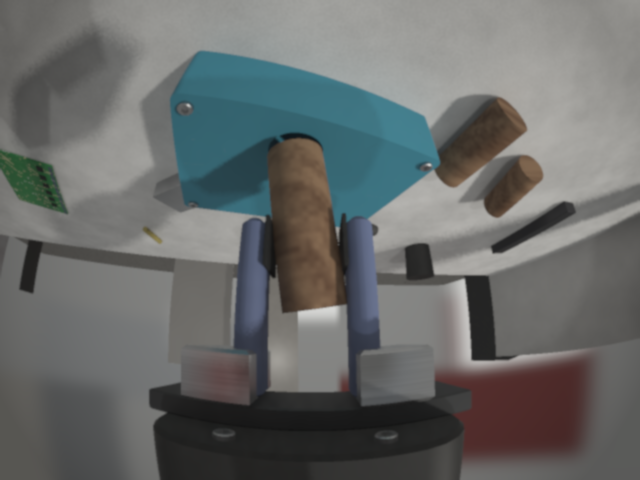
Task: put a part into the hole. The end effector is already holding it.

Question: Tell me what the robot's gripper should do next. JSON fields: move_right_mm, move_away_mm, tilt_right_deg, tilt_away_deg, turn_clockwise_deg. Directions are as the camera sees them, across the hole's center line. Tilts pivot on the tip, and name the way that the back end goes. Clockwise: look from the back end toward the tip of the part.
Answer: {"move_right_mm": 0.1, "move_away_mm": 1.8, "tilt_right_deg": -8, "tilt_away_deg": -4, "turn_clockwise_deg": 0}

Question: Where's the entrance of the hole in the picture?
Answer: (295, 151)

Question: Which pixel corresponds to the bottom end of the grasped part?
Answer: (294, 155)

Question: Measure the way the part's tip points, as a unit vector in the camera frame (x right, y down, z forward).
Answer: [-0.14, -0.95, 0.26]

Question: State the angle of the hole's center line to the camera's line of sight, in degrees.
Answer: 51 degrees

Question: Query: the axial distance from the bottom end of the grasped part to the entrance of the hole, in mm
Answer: 3.7 mm

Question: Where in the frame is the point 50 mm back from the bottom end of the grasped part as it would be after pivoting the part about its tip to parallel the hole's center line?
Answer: (290, 300)

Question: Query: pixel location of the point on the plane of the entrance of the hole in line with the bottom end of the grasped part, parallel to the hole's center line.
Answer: (295, 147)
